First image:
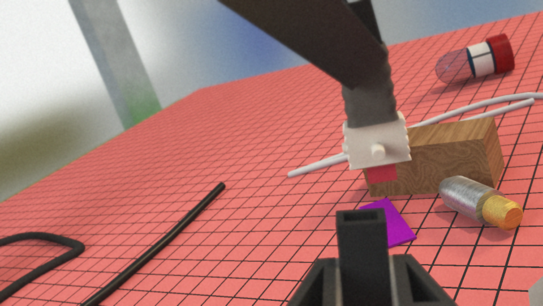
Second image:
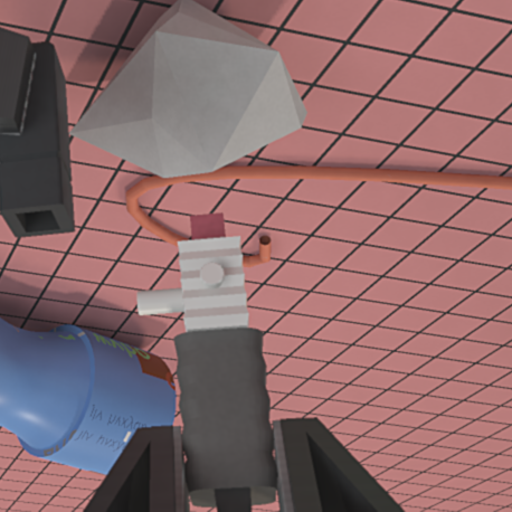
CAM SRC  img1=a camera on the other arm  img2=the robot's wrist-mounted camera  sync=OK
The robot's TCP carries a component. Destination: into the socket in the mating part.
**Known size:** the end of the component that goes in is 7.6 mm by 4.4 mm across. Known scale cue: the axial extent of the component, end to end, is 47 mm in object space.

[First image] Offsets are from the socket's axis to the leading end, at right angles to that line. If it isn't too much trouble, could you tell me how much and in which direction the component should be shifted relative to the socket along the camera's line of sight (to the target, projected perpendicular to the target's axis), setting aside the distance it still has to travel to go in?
22.1 mm toward the camera
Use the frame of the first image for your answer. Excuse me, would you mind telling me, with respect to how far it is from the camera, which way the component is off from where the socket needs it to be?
Too far from the camera
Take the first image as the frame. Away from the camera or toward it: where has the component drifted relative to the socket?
Away from it
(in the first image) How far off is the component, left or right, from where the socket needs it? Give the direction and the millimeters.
6.2 mm right
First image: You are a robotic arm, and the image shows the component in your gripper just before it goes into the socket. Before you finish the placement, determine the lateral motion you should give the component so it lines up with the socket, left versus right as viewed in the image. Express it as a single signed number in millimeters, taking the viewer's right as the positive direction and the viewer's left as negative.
-6.2 mm
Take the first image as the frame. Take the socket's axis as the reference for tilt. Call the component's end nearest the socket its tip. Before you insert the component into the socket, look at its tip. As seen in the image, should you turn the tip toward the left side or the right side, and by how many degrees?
The left side, 5 degrees
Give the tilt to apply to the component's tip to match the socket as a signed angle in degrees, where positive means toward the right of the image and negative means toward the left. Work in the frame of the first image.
-5°
